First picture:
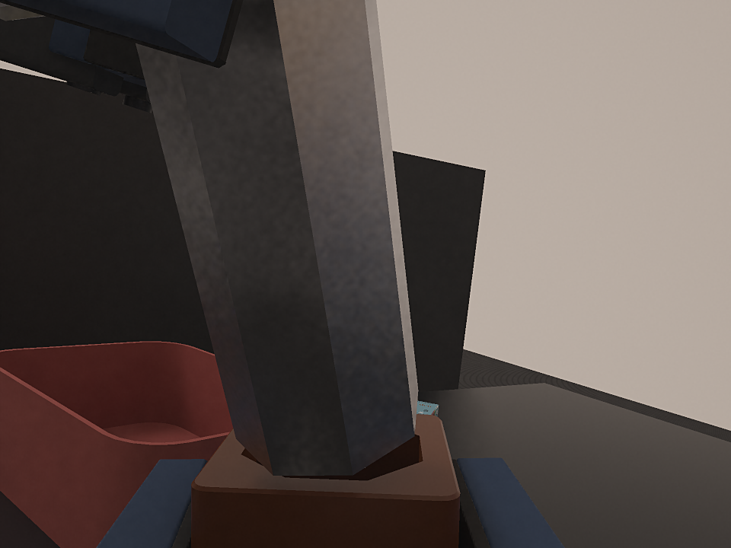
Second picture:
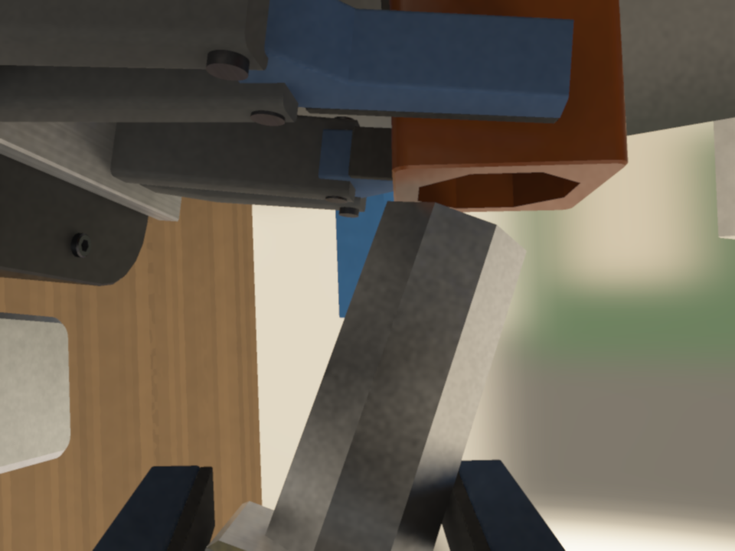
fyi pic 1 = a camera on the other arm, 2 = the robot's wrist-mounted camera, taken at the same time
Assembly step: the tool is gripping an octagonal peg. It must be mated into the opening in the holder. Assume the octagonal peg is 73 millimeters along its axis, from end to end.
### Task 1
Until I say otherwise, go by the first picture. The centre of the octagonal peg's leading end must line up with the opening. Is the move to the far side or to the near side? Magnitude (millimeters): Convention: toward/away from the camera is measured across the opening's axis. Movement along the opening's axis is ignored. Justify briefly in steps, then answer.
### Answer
The first picture: leading end at [329, 414], opening at [334, 444]
The second picture: leading end at [451, 233], opening at [494, 192]
Let g be the gap along the axis, d the offset away from the first picture's camera, and s the offset to the right in the first picture
s ≈ -0.7 mm
In the first picture it looks 3.8 mm out along the axis: 0.94 g + 0.34 d = 3.8
In the second picture it looks -6.9 mm across the axis (right is positive): 1.0 d - 0.06 s = -6.9
Solving: g = 6.6 mm, d = -6.9 mm
Final answer: far side, 6.9 mm
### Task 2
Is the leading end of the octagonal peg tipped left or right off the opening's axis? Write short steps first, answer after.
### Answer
Leading end at [329, 414]
30 mm back along its center line: [289, 190]
If it were straight, that would be at [333, 178]
The difference has a component of 40.0 px left
At about 8.57 px/mm, that's 40.0 / 8.57 = 4.7 mm
Its back end leans asin(4.7 / 30) = 9° that way, so its leading end points right
Final answer: right
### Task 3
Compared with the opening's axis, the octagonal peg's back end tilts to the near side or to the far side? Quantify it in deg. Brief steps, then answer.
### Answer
If it were straight, the octagonal peg would be seen about 73° from end-on
It's seen about 54° from end-on
Its back end leans 73 - 54 = 19° to the near side, so its leading end points to the far side
Final answer: near side, 19 degrees
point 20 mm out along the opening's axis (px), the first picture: [336, 302]
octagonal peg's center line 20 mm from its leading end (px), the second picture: [410, 353]
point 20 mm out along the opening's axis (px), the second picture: [498, 318]
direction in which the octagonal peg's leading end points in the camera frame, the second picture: [0.34, -0.92, 0.21]
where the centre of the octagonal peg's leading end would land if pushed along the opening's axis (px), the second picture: [450, 193]
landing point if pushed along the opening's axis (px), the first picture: [328, 463]
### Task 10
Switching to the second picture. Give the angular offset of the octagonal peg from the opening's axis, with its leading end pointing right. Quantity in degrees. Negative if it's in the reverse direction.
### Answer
19
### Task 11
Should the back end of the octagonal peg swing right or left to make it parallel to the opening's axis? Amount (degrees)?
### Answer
right, 19 degrees
